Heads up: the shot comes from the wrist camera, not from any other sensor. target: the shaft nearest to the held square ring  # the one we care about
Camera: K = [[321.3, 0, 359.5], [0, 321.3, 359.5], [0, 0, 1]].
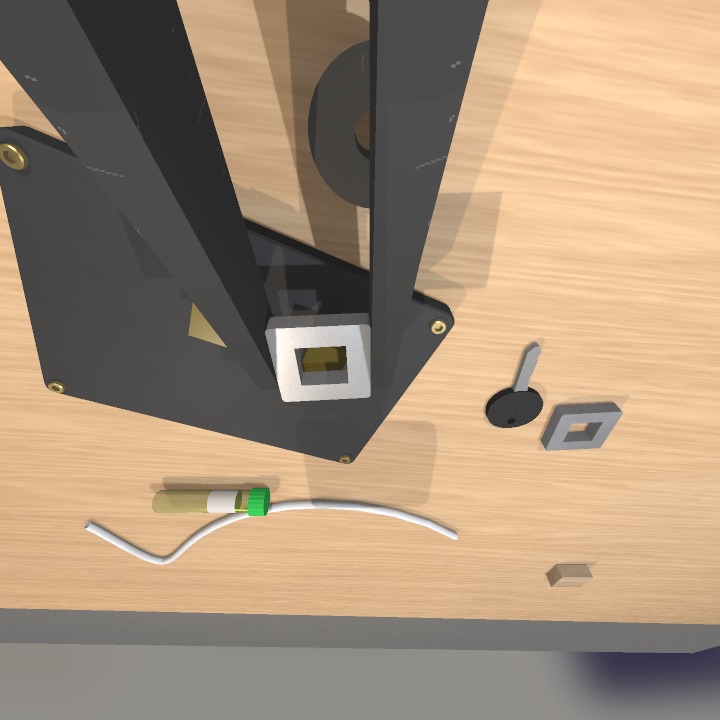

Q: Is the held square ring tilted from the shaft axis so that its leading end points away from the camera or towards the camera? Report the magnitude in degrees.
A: towards, 1°
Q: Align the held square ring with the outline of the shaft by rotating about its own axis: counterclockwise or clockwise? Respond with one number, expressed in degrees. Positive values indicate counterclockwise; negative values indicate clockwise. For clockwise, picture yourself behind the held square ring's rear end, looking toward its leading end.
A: -25
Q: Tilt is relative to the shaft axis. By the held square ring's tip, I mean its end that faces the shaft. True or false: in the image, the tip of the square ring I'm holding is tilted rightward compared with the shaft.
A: False
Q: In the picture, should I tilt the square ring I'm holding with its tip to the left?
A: No
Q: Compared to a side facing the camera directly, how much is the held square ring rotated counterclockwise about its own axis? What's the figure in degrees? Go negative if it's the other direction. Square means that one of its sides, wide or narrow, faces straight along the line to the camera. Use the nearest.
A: 8
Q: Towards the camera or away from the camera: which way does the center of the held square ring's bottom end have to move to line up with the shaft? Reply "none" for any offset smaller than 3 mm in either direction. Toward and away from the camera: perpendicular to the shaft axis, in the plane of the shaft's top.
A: away
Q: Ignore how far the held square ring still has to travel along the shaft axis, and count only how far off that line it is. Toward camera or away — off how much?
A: 5.4 mm toward the camera.
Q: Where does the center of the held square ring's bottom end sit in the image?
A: (323, 353)
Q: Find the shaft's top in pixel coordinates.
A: (324, 362)
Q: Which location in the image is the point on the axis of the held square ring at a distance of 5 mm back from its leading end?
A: (322, 364)
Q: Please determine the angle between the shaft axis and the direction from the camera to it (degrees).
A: 39°
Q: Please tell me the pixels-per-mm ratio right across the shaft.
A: 3.2
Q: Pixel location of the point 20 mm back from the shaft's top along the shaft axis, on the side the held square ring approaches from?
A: (318, 409)
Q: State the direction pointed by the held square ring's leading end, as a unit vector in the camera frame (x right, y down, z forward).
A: [-0.05, -0.64, 0.77]
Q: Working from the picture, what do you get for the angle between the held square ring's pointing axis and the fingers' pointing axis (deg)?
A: 75°
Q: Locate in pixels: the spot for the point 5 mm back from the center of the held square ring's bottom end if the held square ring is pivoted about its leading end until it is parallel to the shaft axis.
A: (322, 364)
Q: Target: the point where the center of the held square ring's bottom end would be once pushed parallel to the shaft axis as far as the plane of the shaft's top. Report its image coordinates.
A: (324, 348)
